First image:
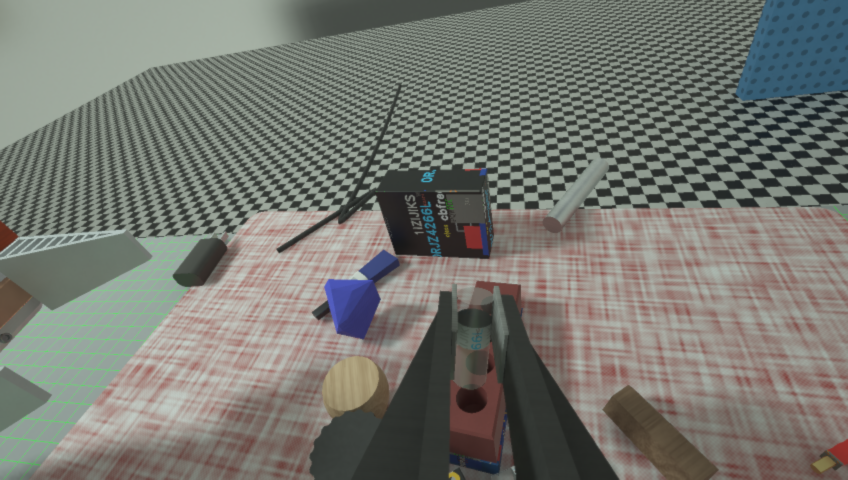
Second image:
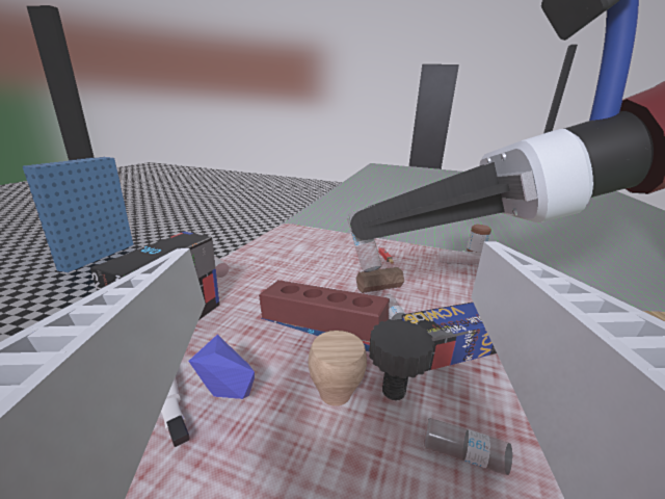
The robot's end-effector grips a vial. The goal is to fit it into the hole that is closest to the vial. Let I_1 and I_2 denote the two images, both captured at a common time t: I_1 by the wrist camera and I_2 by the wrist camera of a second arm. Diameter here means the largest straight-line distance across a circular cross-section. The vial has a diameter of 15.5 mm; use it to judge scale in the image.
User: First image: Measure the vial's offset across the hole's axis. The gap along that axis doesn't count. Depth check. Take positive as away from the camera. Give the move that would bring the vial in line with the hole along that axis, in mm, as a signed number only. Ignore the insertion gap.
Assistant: +7.6
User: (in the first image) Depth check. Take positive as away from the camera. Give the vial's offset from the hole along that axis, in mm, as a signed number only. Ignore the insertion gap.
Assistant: -7.6
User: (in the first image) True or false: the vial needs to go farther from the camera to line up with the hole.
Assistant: True
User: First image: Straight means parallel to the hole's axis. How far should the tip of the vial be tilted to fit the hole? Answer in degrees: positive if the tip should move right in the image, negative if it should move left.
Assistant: +11.2°
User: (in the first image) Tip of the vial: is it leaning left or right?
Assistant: Left.
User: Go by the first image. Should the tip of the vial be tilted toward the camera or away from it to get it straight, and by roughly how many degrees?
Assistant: Away from the camera, 15.5°
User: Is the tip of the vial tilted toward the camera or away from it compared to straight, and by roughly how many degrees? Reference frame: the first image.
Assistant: Toward the camera, 15.5°
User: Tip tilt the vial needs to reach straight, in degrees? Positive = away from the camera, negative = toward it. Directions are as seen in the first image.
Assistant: +15.5°
